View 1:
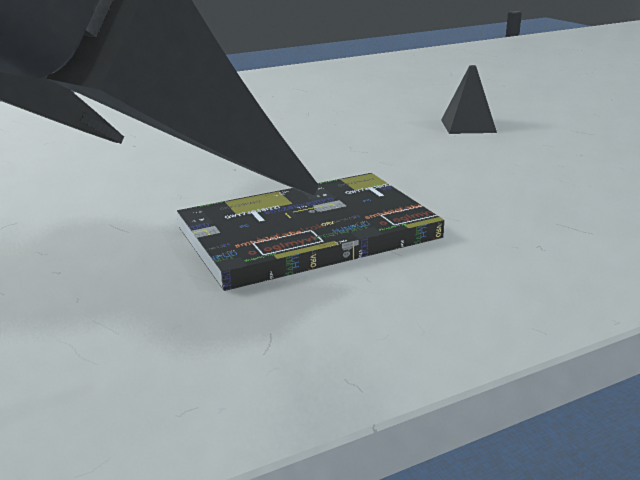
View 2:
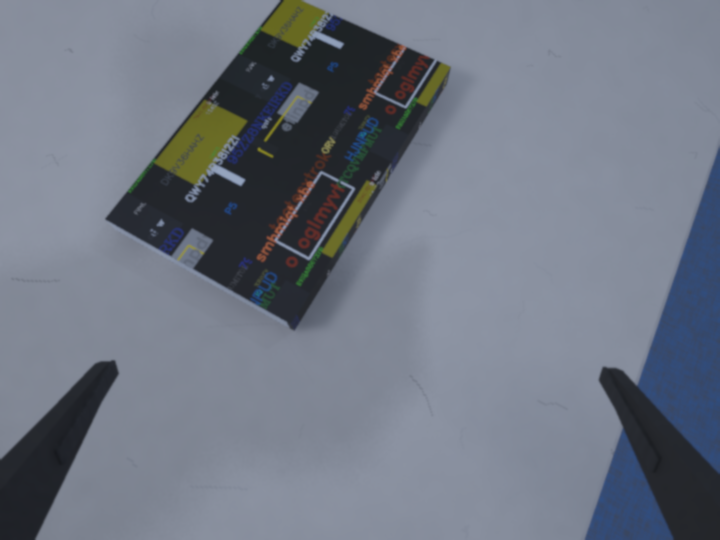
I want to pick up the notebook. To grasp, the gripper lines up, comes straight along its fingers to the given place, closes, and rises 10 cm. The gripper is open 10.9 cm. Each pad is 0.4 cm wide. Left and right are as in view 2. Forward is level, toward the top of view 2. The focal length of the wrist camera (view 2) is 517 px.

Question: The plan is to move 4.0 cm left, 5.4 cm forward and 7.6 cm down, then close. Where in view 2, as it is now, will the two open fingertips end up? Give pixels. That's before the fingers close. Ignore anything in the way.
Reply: (123, 260) and (395, 264)

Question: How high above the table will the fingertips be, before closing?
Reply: 1.0 cm

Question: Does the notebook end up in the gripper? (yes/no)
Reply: no

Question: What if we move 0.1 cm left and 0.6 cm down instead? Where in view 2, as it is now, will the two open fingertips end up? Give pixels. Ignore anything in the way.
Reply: (124, 370) and (585, 376)

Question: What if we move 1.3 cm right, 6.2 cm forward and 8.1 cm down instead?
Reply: (257, 246) and (521, 250)
